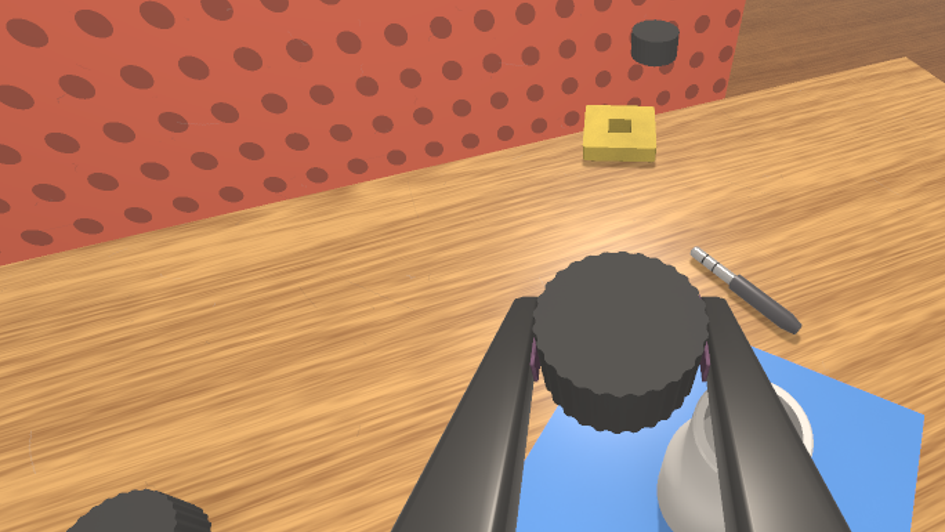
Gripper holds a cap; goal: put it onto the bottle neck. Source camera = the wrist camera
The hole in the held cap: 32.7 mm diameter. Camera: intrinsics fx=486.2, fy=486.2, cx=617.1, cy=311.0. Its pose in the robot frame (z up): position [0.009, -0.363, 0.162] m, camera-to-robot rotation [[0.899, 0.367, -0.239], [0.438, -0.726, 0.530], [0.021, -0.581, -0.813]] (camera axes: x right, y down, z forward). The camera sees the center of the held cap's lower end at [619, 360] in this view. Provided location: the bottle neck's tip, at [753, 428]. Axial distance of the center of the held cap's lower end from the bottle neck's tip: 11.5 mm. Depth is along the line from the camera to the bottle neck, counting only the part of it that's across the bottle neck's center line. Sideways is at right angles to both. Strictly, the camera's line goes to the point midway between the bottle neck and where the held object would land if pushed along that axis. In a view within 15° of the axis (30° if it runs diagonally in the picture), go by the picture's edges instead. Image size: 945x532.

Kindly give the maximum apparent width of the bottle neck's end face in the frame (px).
123 px

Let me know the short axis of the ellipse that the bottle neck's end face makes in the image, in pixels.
103 px

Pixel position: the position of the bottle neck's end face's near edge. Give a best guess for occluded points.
[741, 483]

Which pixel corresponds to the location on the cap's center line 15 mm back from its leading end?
[620, 327]

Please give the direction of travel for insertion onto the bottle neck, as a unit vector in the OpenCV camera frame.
[-0.02, 0.58, 0.81]

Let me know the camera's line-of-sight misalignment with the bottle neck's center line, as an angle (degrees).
27°

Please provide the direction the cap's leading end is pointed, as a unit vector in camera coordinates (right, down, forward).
[-0.02, 0.58, 0.81]

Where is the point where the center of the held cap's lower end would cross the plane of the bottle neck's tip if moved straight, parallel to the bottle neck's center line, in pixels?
[618, 381]

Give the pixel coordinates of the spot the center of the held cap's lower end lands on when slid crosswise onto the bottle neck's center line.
[765, 409]

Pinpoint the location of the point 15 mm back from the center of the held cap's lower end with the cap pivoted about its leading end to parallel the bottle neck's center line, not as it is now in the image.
[620, 327]

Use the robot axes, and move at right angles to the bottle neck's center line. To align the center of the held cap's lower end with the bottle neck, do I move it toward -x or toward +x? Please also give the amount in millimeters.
+x, 36.8 mm

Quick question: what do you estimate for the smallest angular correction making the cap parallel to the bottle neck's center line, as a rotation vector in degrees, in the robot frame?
[0, 0, 0]

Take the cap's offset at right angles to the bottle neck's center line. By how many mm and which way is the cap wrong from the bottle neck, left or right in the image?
36.9 mm left

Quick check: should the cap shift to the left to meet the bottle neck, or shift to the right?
It should shift to the right.

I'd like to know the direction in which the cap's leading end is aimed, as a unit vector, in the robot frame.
[0.00, 0.00, -1.00]
